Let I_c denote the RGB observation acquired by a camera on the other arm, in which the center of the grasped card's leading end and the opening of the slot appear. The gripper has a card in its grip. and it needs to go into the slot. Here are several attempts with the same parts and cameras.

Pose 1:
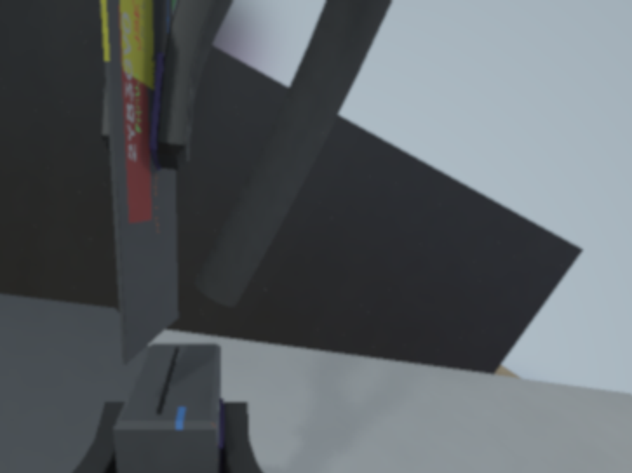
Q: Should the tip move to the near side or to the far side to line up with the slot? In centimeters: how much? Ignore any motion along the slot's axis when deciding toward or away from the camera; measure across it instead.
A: far side, 0.07 cm

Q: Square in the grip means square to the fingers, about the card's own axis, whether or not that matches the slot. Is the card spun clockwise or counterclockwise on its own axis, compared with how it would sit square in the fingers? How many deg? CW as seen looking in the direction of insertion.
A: clockwise, 8°

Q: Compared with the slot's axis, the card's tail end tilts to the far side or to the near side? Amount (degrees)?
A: far side, 3°

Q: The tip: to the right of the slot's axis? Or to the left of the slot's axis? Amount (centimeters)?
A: left, 0.35 cm

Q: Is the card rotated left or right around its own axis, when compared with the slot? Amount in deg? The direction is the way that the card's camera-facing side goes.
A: left, 8°

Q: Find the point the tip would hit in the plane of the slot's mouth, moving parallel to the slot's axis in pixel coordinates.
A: (157, 376)

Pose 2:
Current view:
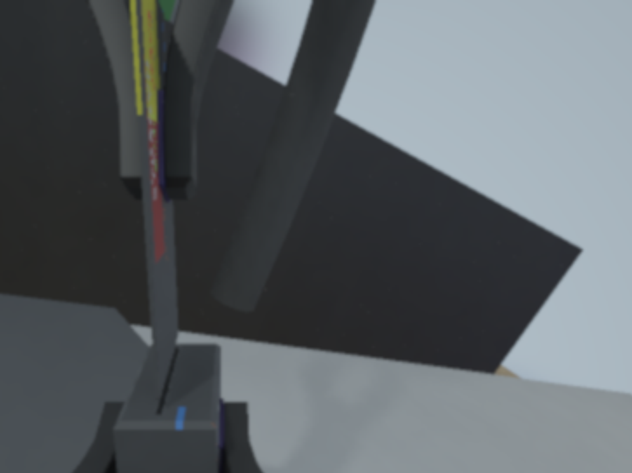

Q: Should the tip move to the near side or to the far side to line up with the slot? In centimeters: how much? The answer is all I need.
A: 0.00 cm

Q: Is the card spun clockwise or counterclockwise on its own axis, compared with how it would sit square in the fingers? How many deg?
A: 0°

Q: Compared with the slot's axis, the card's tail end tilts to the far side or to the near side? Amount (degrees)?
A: 0°

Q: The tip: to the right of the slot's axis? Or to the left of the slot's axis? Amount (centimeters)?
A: 0.00 cm

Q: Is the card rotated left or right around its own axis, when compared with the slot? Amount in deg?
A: 0°

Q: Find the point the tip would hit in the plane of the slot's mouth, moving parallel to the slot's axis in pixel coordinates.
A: (169, 375)

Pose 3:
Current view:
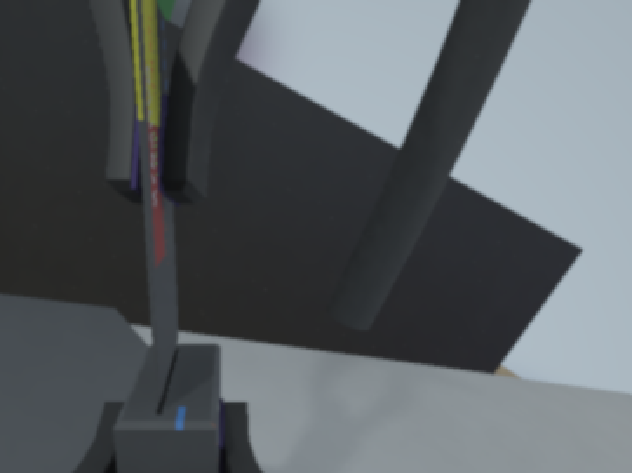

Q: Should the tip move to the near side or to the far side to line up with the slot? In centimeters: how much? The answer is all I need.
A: near side, 0.01 cm

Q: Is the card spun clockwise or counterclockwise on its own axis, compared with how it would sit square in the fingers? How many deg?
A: counterclockwise, 16°

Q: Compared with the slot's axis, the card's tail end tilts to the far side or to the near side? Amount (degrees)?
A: 0°

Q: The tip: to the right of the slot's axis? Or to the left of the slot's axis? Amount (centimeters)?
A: 0.00 cm

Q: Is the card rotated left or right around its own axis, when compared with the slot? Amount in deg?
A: 0°

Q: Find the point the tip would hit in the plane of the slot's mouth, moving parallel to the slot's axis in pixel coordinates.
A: (169, 375)

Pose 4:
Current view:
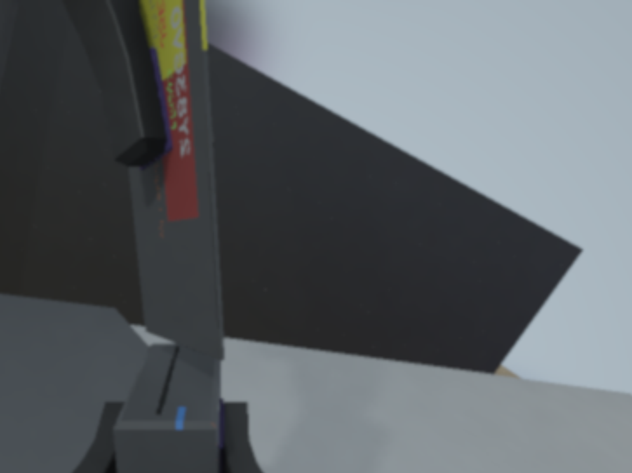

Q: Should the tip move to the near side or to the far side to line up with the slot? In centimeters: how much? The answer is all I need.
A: far side, 0.78 cm

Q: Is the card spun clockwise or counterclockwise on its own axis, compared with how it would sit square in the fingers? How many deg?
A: clockwise, 13°

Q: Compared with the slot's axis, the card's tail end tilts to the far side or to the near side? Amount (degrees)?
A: far side, 7°

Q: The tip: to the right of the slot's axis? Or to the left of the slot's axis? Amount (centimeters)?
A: right, 0.31 cm

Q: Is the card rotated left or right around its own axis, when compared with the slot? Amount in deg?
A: right, 27°

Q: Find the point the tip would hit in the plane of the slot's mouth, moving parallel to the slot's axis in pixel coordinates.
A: (180, 384)

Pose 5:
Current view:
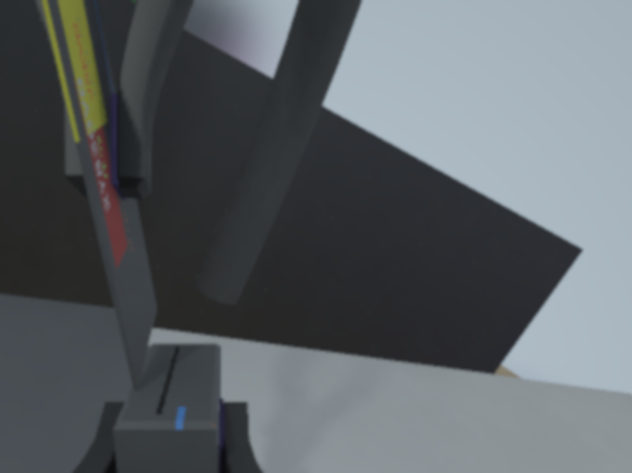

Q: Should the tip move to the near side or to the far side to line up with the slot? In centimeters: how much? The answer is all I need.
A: near side, 1.52 cm

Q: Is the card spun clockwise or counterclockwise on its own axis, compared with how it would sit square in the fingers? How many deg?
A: counterclockwise, 1°

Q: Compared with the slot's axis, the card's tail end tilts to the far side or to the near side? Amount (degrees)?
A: near side, 8°

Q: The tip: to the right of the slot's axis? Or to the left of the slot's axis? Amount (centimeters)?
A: left, 0.60 cm

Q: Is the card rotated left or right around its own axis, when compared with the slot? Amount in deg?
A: 0°

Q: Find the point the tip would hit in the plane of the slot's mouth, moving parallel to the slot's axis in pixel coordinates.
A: (148, 359)

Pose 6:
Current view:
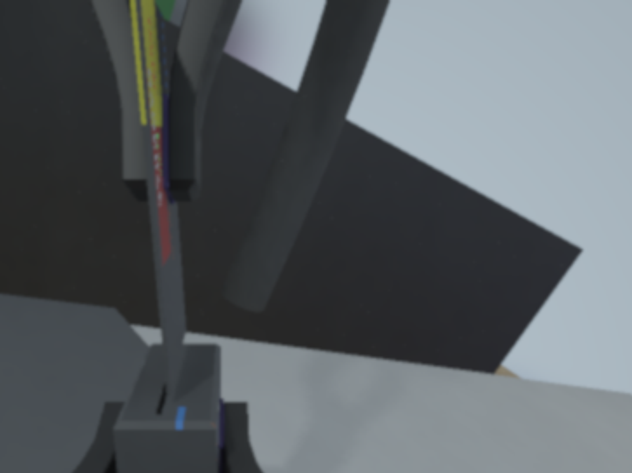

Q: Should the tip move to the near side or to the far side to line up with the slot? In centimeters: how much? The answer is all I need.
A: near side, 0.48 cm

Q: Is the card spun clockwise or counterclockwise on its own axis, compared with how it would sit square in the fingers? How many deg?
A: counterclockwise, 1°

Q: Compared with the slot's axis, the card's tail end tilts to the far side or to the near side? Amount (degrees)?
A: near side, 1°

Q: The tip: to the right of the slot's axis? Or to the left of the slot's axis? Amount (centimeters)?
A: right, 0.27 cm

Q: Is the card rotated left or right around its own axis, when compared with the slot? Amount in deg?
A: 0°

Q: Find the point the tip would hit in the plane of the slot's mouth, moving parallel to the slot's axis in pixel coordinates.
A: (178, 369)

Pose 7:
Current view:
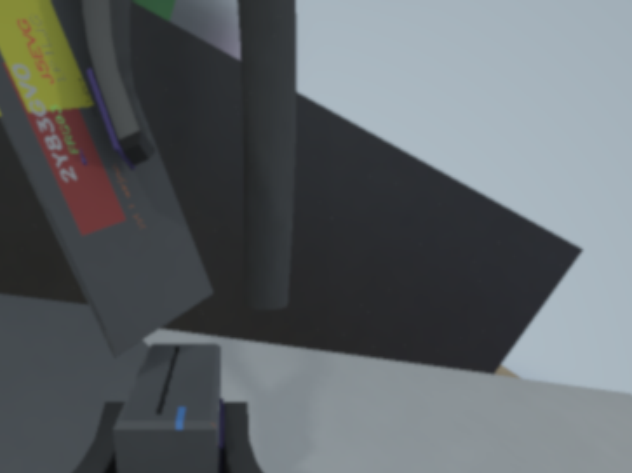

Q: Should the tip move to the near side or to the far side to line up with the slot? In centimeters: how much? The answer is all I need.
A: near side, 1.37 cm

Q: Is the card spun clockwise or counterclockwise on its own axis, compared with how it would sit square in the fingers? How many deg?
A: clockwise, 28°

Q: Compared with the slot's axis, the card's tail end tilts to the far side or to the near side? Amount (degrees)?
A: far side, 6°

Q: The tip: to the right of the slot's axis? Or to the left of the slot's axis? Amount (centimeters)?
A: right, 0.09 cm

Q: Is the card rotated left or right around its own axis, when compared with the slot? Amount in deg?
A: left, 28°

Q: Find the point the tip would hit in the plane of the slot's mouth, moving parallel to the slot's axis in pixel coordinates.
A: (171, 359)

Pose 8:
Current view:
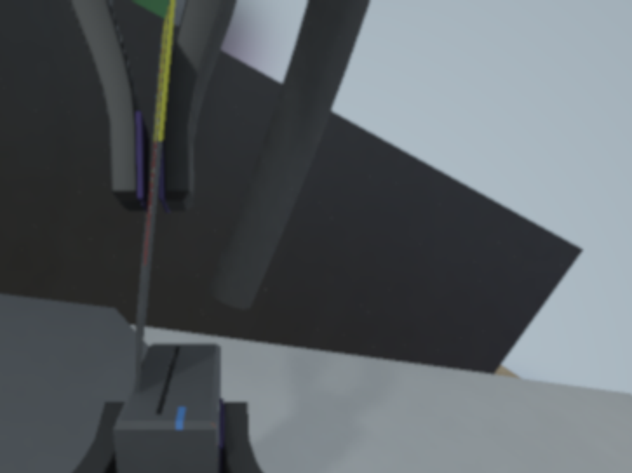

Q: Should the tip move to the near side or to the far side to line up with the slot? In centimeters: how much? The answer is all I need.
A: near side, 1.39 cm

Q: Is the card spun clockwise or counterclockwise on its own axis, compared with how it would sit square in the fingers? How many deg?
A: counterclockwise, 9°

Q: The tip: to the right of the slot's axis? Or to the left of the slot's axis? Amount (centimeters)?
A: left, 0.92 cm

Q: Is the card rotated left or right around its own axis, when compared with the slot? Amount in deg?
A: right, 9°

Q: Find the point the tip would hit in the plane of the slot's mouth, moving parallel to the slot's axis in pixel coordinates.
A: (136, 361)
